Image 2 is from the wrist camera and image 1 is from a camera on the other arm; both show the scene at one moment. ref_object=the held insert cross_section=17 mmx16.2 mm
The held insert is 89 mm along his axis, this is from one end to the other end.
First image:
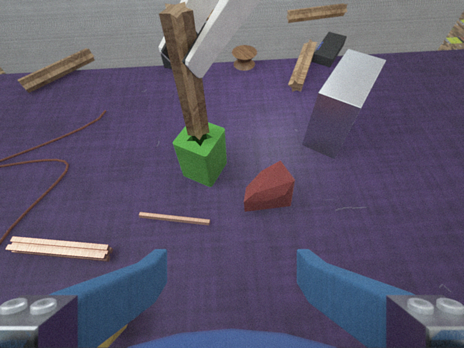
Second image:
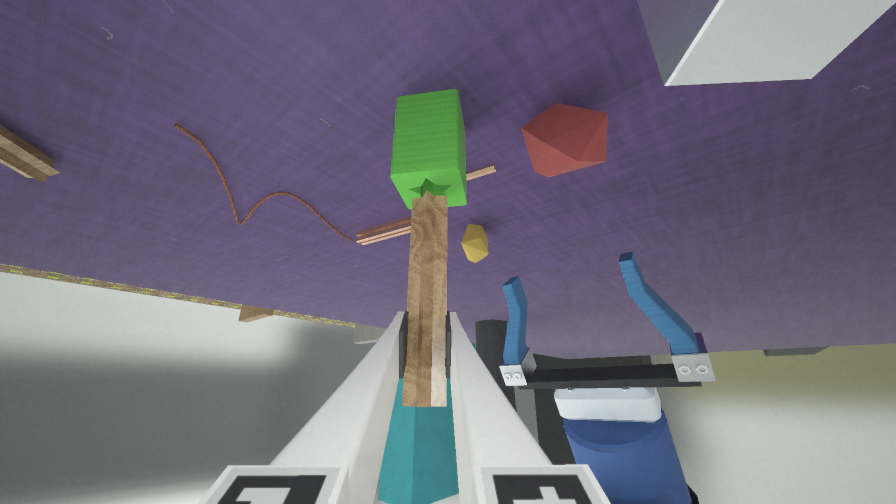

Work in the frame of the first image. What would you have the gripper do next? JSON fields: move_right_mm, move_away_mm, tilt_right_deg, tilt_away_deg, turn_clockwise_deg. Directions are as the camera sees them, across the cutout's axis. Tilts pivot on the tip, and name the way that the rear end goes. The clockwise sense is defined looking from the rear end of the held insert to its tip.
{"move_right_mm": 0.0, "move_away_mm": 0.0, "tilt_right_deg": 0, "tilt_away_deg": 0, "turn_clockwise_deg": 0}
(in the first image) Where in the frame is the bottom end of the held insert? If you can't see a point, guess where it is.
(198, 131)
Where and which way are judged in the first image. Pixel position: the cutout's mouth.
(199, 135)
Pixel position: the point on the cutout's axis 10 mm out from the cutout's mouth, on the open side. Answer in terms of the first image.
(197, 127)
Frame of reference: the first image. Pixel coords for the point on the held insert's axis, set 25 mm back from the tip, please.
(193, 107)
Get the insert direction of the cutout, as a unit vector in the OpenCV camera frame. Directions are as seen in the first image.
[0.02, 0.55, 0.83]
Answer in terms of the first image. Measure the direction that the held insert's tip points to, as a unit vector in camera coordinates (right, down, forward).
[0.02, 0.55, 0.83]
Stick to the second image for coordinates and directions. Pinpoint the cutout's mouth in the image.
(431, 191)
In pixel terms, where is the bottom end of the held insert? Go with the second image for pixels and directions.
(430, 200)
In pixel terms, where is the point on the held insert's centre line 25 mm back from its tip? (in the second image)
(429, 248)
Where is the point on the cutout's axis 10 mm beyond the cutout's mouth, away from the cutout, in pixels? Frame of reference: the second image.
(430, 209)
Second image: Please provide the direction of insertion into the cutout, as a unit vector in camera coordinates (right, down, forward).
[0.01, -0.93, 0.37]
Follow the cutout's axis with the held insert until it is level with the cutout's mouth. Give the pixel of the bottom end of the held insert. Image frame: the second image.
(431, 191)
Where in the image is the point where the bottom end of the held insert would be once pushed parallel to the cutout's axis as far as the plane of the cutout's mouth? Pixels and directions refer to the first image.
(199, 135)
